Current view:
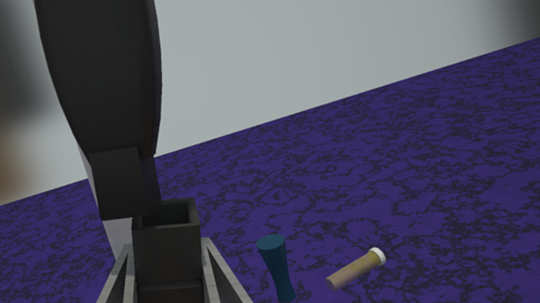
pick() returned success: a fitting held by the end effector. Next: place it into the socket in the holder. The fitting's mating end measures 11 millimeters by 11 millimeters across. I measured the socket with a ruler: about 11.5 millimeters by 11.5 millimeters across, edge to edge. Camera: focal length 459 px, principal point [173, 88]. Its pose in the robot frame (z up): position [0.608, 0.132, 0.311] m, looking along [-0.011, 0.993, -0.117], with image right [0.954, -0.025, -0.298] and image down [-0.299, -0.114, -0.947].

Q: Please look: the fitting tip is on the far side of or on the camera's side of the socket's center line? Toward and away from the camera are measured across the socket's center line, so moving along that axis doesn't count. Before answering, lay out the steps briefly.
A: Tip at [132, 211], socket at [164, 212]
Gap along the axis ≈ 2.8 mm
Pushed straight in, it lands at [133, 222]
Its miss has a component of 7.2 px towards the camera
Scale that way ≈ 1.96 px/mm
Offset = 7.2 / 1.96 = 3.7 mm
=> camera's side

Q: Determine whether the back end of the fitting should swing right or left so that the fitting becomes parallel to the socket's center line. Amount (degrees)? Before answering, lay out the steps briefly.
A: Tip at [132, 211]
30 mm back along its center line: [108, 79]
If it were straight, that would be at [121, 78]
The difference has a component of 14.0 px left
At about 4.63 px/mm, that's 14.0 / 4.63 = 3.0 mm
Its back end leans asin(3.0 / 30) = 6° that way, so its tip points right
=> right, 6°

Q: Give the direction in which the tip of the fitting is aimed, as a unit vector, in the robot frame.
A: [-0.12, -0.13, -0.98]

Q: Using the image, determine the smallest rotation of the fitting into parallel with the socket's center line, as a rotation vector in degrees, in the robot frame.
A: [10, 6, -2]

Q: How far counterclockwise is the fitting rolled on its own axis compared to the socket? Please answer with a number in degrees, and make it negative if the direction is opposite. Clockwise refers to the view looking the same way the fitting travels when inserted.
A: -14

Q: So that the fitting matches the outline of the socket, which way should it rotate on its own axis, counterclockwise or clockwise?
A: counterclockwise

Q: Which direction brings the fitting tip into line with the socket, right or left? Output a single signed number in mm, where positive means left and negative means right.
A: -7.3

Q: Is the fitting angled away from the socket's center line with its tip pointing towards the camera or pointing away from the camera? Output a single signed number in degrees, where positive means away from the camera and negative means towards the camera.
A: -11
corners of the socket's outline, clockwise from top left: [140, 204], [187, 200], [191, 221], [139, 226]
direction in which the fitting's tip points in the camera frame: [0.18, 0.98, -0.01]
